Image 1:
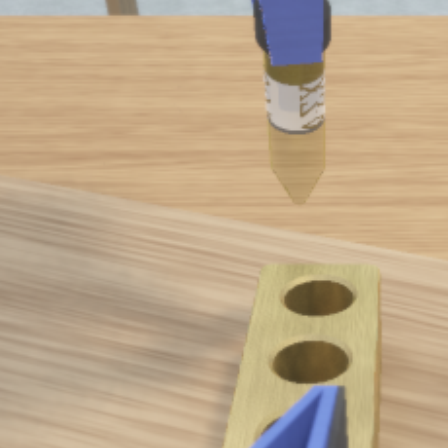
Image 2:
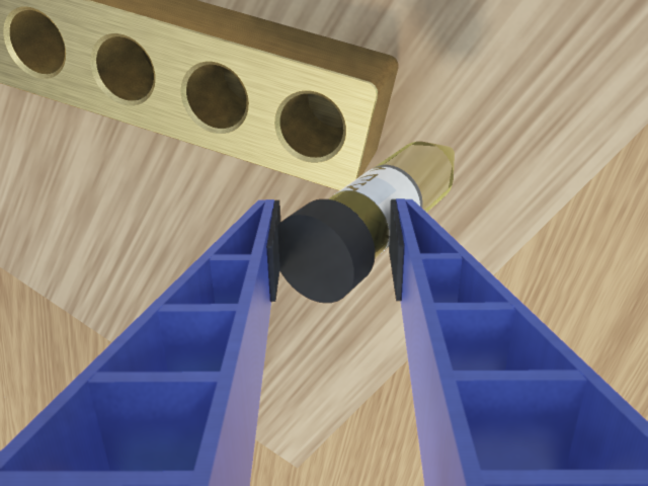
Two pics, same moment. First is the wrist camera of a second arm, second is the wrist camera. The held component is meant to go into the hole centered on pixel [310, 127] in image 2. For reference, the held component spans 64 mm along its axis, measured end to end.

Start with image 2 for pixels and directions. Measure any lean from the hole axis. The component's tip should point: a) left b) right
a
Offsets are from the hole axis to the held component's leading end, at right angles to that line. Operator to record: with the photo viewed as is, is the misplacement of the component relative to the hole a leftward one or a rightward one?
Rightward
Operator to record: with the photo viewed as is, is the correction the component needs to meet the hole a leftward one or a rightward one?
Leftward
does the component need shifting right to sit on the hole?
no
